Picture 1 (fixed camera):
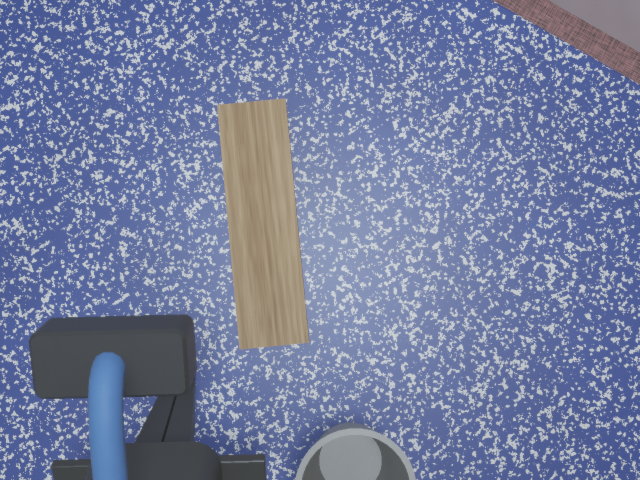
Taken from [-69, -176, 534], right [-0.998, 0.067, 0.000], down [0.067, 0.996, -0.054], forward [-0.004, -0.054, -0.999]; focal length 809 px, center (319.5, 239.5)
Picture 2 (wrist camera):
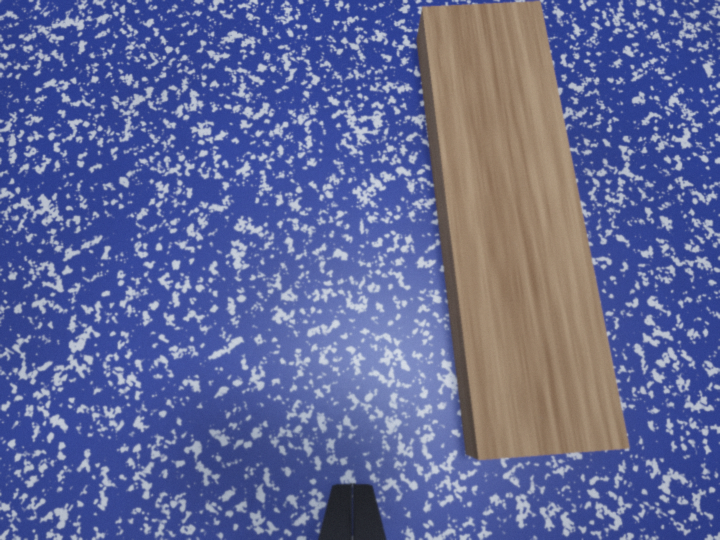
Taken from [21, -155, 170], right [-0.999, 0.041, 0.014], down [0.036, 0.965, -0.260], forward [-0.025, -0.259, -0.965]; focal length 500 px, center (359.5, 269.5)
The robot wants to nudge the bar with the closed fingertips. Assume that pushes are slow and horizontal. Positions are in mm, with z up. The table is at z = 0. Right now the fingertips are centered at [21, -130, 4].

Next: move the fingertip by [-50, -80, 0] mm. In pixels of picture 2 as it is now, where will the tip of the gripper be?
[486, 236]

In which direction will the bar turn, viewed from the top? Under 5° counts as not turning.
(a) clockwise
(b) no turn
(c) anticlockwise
c
